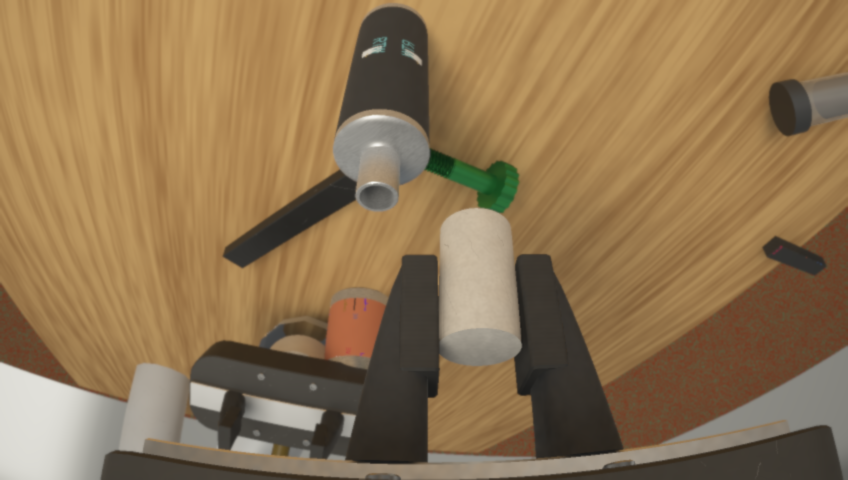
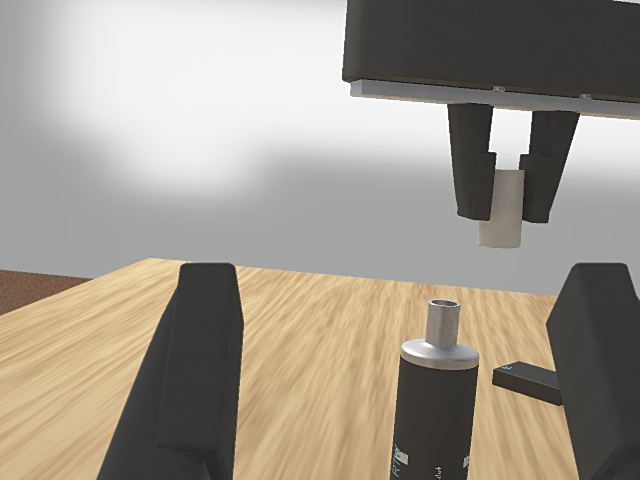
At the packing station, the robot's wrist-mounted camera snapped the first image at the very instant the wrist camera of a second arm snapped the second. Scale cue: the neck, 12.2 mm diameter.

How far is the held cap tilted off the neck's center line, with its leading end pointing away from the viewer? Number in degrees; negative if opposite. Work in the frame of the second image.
-1
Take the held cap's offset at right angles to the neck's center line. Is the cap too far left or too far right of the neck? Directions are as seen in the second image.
right
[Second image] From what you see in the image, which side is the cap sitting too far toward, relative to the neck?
The right
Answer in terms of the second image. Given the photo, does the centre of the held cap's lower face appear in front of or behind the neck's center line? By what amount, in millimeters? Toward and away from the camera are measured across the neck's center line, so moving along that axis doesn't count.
20.5 mm behind
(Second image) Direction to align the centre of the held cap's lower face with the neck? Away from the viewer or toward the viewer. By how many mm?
20.5 mm toward
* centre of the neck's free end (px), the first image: (377, 197)
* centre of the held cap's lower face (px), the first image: (475, 231)
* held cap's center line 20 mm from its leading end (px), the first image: (478, 304)
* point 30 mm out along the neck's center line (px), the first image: (369, 288)
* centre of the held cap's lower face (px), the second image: (498, 245)
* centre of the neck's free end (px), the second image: (444, 302)
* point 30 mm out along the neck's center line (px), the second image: (451, 225)
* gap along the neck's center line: 21.4 mm
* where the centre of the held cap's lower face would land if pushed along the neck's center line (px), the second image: (493, 298)
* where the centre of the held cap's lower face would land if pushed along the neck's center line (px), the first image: (469, 169)
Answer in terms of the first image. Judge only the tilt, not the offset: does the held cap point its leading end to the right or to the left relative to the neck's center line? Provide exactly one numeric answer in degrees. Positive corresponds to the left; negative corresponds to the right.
-2
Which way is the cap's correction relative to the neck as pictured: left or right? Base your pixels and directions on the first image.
Left
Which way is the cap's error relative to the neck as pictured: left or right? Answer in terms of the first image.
Right
